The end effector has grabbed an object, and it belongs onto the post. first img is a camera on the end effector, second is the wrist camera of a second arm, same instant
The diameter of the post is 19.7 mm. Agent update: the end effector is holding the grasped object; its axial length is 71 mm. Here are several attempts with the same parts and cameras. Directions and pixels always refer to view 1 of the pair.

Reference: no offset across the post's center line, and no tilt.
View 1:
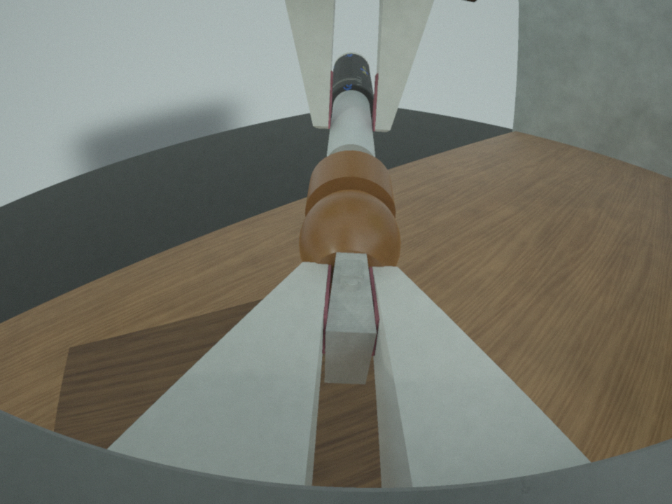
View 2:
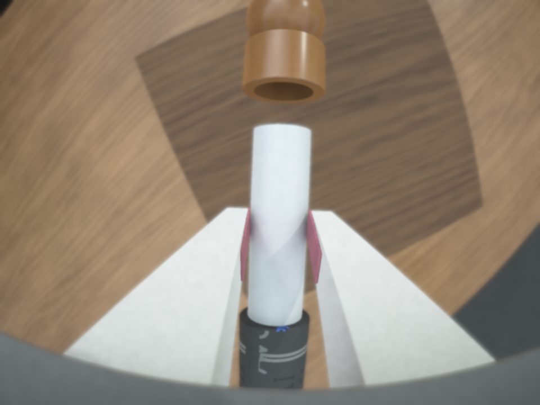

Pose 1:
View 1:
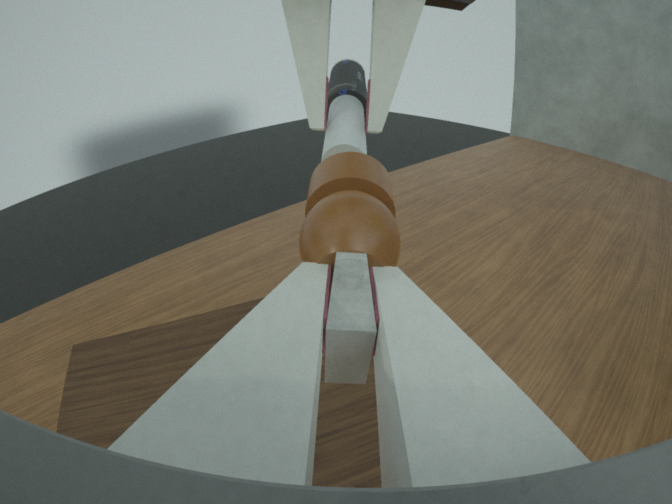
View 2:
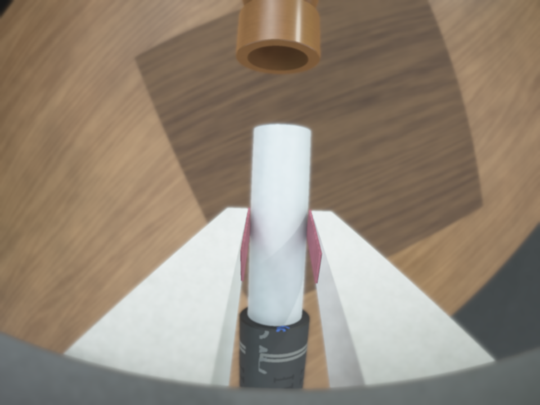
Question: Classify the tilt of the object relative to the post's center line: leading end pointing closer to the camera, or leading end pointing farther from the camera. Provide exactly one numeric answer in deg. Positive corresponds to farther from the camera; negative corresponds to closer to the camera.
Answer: 0
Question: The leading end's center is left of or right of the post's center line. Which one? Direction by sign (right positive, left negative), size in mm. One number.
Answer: 2.6
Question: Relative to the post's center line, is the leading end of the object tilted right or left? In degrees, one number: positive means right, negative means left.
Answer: 0
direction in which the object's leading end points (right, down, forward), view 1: [0.04, -0.67, 0.74]

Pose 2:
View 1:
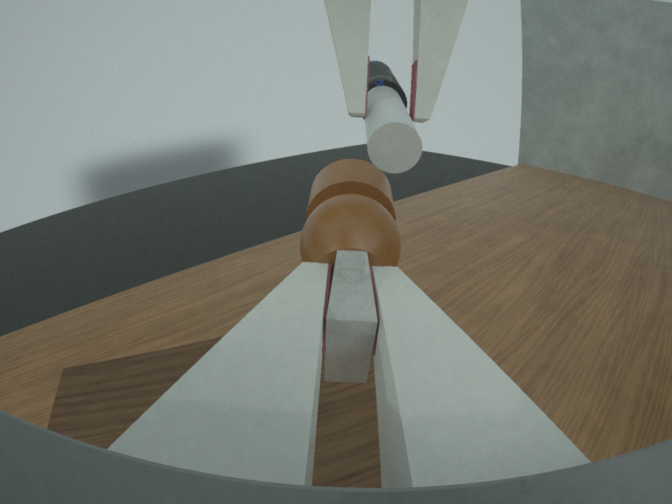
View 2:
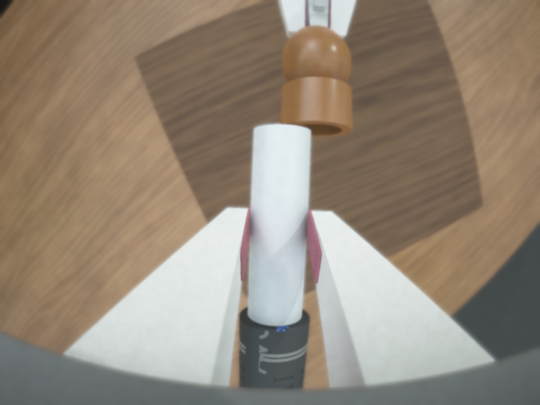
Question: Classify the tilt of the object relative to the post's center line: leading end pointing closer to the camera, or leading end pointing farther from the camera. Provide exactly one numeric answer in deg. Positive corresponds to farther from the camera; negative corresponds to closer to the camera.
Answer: -1
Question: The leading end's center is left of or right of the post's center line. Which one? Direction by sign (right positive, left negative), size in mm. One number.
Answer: -17.5
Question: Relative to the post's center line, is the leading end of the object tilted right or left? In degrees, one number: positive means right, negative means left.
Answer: 0
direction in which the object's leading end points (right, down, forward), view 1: [0.04, -0.61, 0.79]
